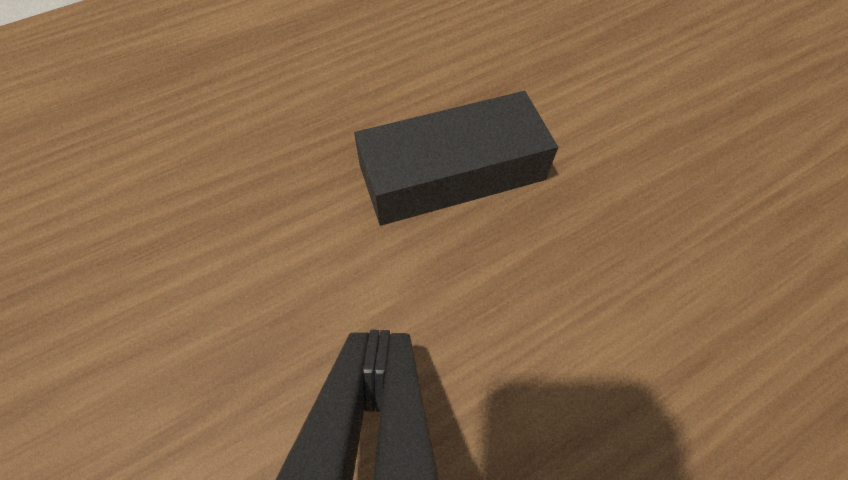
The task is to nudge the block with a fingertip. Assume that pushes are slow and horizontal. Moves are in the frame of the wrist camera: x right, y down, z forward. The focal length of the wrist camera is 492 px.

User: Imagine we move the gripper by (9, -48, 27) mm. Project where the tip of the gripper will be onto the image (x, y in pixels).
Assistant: (417, 168)

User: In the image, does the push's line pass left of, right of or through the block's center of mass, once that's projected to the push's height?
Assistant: Left of it

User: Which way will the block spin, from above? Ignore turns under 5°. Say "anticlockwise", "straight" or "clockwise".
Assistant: clockwise
